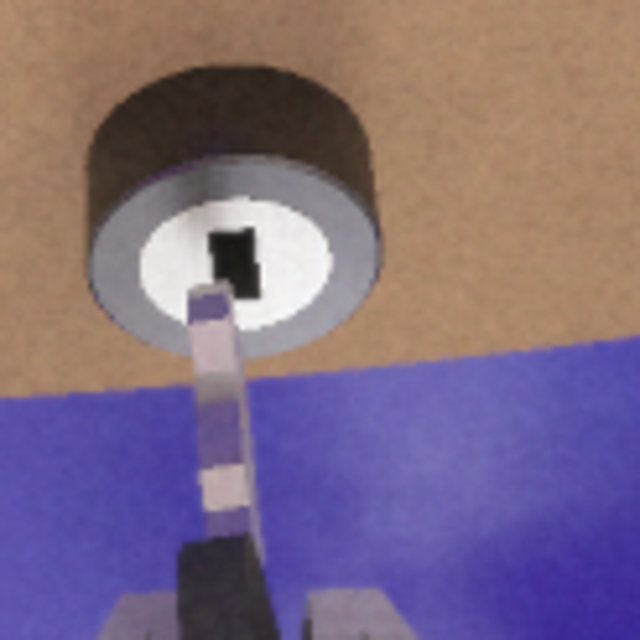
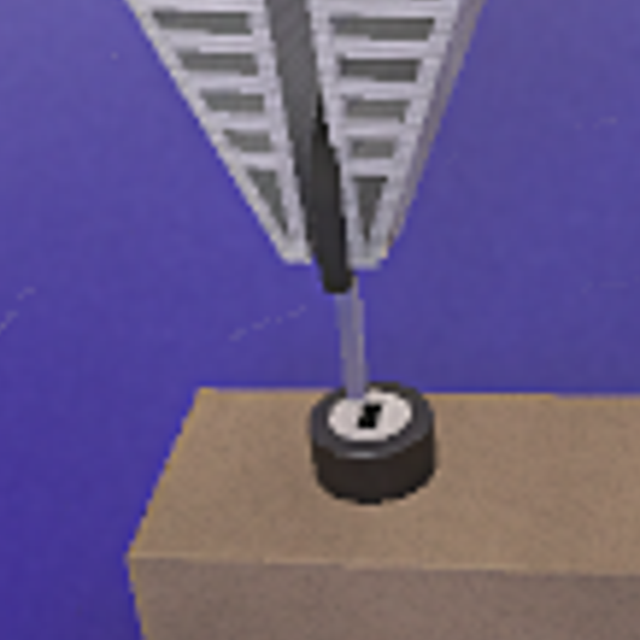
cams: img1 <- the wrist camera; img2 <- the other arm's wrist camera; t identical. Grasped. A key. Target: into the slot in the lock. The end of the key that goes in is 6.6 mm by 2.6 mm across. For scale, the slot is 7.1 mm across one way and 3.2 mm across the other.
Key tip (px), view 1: [211, 292]
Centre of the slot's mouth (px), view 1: [234, 266]
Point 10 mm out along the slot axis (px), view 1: [242, 377]
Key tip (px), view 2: [358, 402]
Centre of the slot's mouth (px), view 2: [369, 415]
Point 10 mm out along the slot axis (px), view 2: [363, 362]
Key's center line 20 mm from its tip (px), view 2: [347, 295]
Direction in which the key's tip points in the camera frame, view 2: [0.07, 0.86, 0.50]
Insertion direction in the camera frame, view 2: [0.09, 0.88, 0.47]
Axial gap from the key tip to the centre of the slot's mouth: 2.4 mm
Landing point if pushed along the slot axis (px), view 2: [359, 415]
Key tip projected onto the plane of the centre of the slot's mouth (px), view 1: [210, 266]
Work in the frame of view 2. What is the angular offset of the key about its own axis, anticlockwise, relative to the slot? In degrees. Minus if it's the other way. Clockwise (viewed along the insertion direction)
5
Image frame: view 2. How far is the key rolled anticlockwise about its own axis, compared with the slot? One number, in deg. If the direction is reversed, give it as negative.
5
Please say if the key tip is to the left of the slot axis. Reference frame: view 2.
Yes
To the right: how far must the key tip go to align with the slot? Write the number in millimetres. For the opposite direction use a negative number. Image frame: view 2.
1.5
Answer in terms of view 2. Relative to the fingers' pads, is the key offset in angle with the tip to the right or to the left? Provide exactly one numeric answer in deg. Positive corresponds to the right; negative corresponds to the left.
-2
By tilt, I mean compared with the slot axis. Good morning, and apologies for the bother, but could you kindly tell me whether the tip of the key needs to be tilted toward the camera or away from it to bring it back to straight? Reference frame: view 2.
Toward
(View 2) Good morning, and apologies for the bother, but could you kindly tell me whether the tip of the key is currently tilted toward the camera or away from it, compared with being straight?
Away
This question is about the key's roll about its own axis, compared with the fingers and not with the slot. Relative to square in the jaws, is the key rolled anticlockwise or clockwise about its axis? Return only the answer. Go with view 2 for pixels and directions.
Anticlockwise
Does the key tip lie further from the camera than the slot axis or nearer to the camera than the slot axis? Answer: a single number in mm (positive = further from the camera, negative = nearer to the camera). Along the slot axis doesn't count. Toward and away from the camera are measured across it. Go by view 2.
0.5
